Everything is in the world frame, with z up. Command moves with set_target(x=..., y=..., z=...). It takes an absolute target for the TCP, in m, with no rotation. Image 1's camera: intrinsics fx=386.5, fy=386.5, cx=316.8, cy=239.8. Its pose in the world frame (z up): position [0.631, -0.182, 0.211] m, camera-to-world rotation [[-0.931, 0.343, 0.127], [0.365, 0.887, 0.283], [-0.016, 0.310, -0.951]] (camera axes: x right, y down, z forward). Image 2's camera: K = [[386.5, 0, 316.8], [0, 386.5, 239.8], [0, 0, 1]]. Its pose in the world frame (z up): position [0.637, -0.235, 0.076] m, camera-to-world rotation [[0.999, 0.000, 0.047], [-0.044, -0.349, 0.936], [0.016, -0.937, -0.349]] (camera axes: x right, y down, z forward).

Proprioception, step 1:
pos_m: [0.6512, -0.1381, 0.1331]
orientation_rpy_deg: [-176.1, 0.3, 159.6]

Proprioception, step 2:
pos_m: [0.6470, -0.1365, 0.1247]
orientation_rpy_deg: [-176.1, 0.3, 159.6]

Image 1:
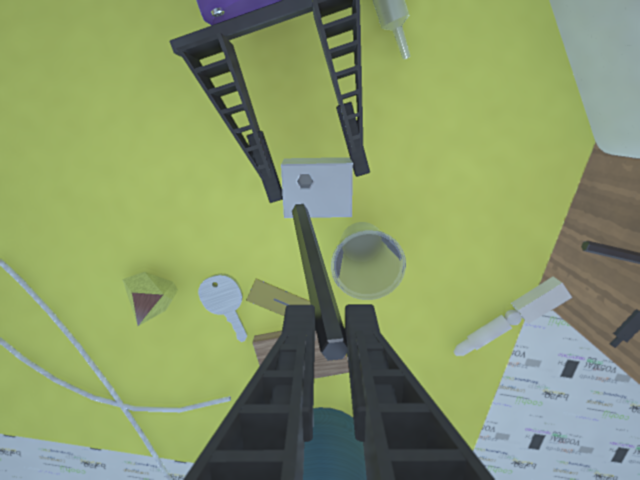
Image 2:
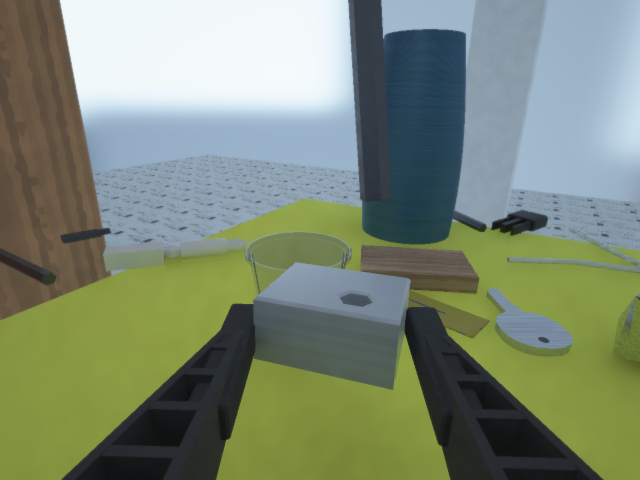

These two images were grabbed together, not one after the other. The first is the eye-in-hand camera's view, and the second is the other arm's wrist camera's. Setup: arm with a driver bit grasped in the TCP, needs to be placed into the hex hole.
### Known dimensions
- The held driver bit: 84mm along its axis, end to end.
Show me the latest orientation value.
[-176.1, 0.3, 159.6]
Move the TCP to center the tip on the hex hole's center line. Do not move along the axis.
set_target(x=0.6431, y=-0.1425, z=0.1252)
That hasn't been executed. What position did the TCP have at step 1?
[0.6512, -0.1381, 0.1331]
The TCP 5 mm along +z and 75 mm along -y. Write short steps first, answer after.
Now at [0.6470, -0.1365, 0.1247]
Move by [0.0000, -0.0750, 0.0050]
x: 0.6470 + 0.0000 = 0.6470
y: -0.1365 - 0.0750 = -0.2115
z: 0.1247 + 0.0050 = 0.1297
Final answer: set_target(x=0.6470, y=-0.2115, z=0.1297)
